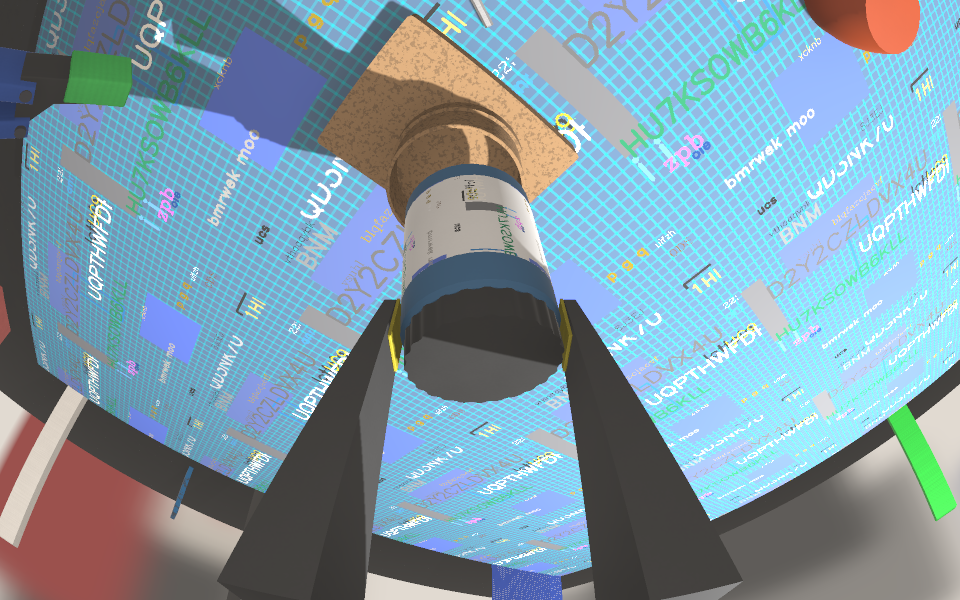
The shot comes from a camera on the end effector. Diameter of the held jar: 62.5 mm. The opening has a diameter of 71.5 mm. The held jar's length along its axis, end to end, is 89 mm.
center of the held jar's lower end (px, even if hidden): (467, 214)
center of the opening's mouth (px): (455, 191)
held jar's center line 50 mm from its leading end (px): (476, 287)
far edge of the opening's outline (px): (451, 246)
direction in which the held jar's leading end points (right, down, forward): [-0.09, -0.75, 0.65]
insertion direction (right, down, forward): [0.00, -0.65, 0.76]
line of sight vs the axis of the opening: 26°
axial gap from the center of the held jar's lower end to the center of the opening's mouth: 18.9 mm
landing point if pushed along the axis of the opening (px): (468, 197)
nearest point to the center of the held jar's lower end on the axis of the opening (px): (453, 207)
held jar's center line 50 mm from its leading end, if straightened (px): (464, 274)
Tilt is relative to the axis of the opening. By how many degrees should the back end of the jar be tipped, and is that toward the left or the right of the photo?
6°, toward the left.
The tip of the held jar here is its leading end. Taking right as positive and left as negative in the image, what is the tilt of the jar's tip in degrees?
-6°
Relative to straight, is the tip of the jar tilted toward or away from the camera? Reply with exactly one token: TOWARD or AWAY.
TOWARD
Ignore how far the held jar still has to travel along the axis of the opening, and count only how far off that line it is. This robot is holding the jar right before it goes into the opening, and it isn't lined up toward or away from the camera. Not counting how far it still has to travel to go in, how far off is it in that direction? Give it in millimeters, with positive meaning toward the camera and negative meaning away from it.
-3.1 mm
